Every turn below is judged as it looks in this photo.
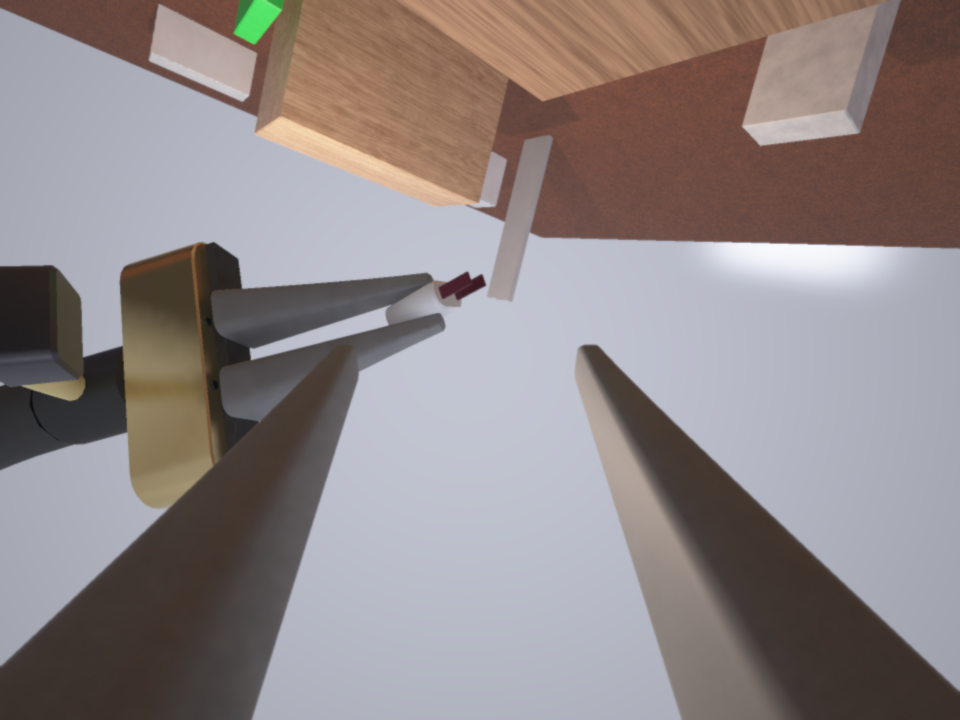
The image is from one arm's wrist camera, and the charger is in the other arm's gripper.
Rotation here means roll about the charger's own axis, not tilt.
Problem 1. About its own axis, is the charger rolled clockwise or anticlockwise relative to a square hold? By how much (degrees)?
7° anticlockwise
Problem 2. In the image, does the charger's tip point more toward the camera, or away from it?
Toward
